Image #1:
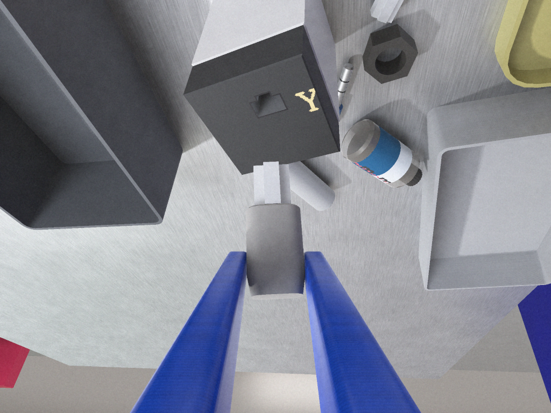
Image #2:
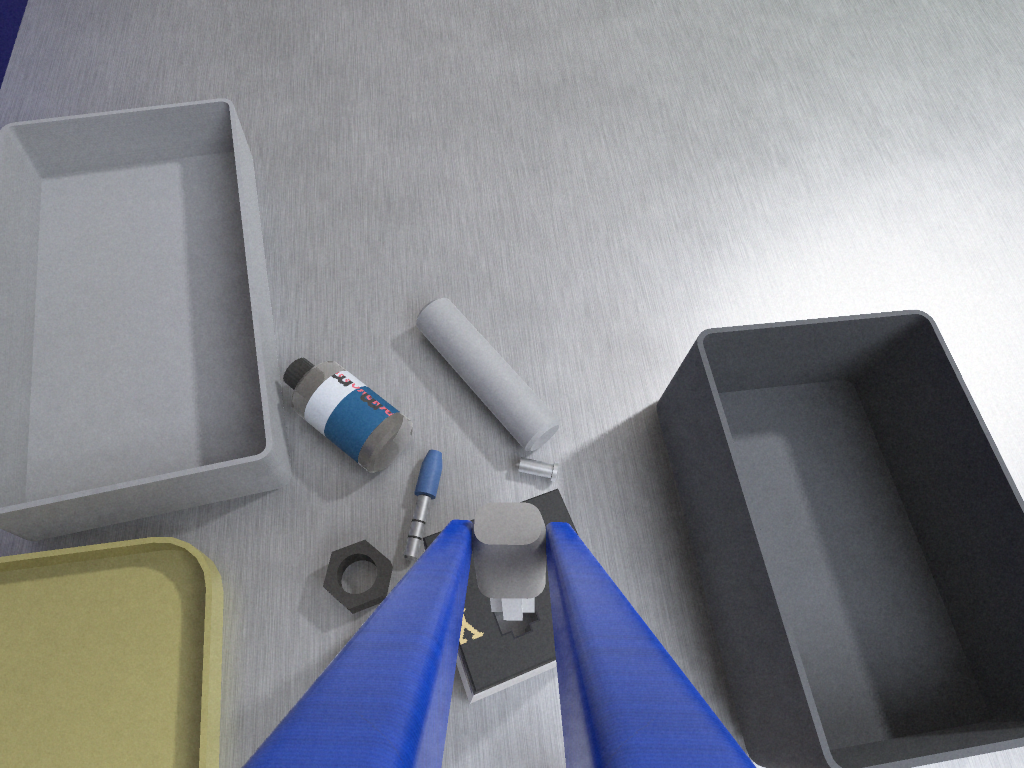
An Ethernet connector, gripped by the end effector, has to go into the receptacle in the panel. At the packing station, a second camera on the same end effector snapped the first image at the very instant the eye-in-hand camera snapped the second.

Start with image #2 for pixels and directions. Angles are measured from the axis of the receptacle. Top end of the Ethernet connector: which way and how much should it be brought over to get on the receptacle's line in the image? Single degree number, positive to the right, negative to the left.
6°
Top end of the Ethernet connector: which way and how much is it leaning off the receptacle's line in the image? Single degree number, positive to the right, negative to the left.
-6°
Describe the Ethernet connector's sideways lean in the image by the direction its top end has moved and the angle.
Left, 6°
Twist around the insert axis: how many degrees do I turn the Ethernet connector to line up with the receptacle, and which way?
23°, counterclockwise
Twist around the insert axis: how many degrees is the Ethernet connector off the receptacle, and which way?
23°, clockwise
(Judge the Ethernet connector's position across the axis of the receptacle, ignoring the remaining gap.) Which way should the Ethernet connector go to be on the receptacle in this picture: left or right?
right
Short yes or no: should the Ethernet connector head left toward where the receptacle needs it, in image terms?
No
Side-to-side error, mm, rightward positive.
-3 mm
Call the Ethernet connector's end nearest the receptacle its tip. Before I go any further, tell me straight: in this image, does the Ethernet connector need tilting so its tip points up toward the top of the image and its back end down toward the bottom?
Yes
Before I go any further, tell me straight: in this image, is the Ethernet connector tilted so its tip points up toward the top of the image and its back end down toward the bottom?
No
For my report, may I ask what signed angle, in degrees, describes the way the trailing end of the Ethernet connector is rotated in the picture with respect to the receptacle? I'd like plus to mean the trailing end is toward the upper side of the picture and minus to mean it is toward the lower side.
+14°
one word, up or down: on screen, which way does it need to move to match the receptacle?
up
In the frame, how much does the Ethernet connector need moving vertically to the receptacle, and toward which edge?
1 mm, toward the top edge
